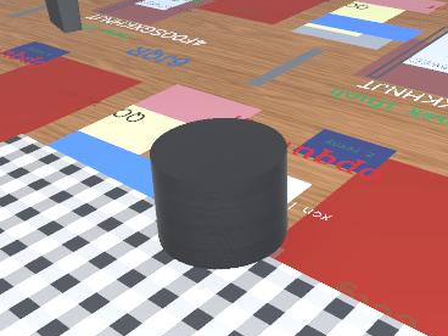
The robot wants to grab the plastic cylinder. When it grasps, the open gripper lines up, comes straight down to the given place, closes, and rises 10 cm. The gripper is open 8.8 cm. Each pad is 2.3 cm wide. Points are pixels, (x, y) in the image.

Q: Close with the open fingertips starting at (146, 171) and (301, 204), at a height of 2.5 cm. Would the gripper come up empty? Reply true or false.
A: false
